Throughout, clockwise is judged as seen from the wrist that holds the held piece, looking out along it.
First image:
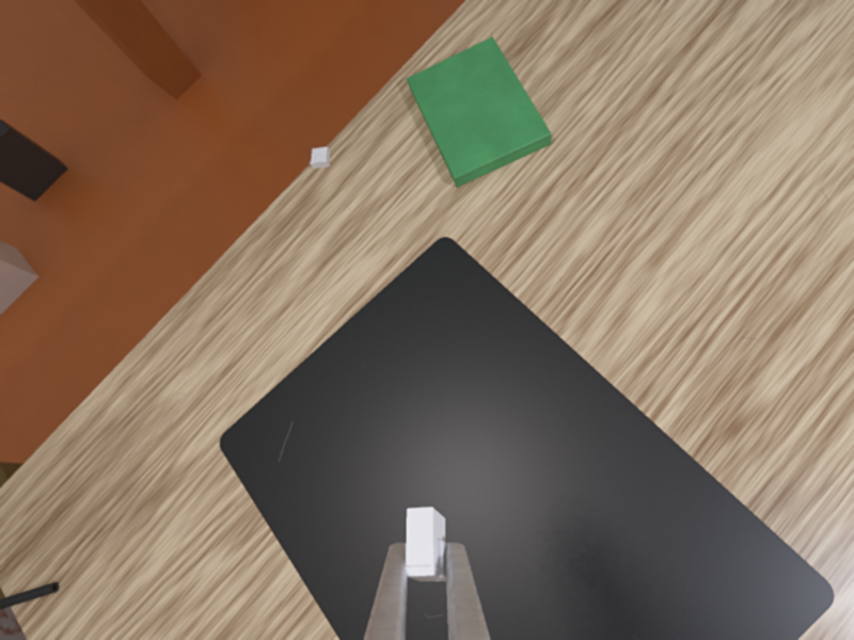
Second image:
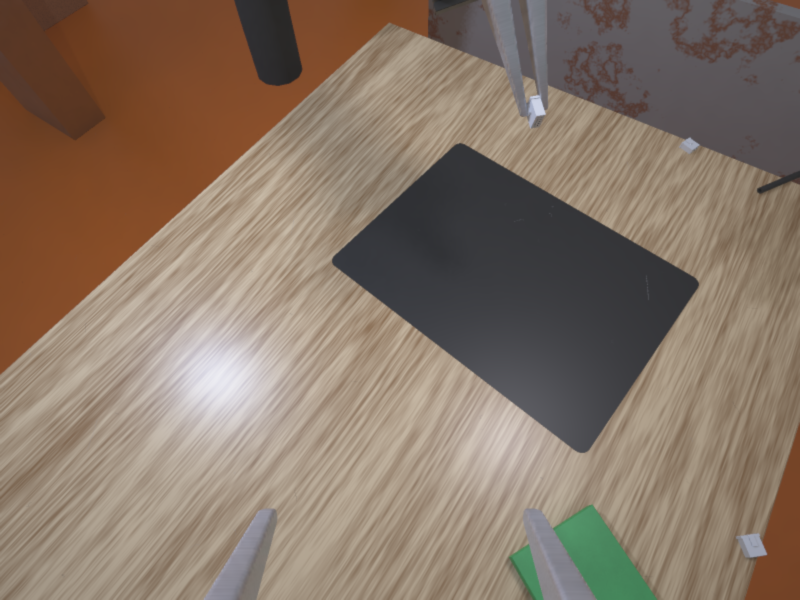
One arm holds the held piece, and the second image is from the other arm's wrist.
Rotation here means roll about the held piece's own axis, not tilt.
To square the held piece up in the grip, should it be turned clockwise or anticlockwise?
Clockwise

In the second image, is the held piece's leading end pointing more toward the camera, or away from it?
Toward
